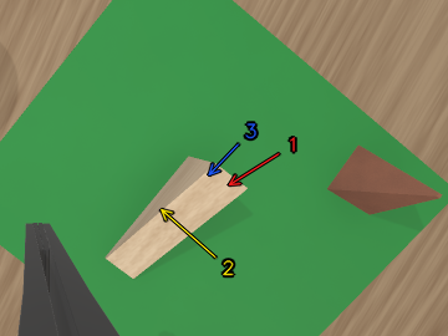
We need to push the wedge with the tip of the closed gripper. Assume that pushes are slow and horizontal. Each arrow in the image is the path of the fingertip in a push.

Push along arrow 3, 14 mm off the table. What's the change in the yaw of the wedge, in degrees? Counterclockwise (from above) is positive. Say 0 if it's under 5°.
0
